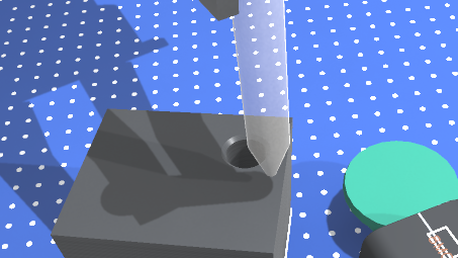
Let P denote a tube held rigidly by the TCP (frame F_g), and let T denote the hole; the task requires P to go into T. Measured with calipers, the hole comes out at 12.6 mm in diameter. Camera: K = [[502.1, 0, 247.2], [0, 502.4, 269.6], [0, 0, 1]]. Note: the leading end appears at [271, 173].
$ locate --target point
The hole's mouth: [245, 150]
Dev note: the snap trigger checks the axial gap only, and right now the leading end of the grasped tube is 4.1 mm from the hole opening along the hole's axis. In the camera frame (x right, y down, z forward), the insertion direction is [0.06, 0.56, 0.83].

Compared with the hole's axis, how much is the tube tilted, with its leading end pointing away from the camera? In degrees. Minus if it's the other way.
-6
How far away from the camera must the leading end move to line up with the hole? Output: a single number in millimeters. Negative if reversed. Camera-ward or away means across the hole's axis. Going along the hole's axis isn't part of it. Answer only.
14.1
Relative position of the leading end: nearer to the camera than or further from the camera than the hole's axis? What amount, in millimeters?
14.1 mm nearer
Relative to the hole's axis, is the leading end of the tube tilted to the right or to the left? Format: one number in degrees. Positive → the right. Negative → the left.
2
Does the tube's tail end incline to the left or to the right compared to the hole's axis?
left
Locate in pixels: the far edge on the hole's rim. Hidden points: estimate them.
[245, 136]
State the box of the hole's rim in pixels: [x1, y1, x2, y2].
[225, 136, 266, 165]
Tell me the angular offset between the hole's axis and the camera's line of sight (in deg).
47
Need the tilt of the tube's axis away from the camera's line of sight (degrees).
51
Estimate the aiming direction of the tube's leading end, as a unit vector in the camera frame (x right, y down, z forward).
[0.10, 0.64, 0.76]
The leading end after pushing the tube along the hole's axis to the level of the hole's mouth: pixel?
[271, 183]
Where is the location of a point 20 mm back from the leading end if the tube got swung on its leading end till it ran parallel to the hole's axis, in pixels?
[269, 114]
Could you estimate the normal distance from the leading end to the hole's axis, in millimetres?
15.8
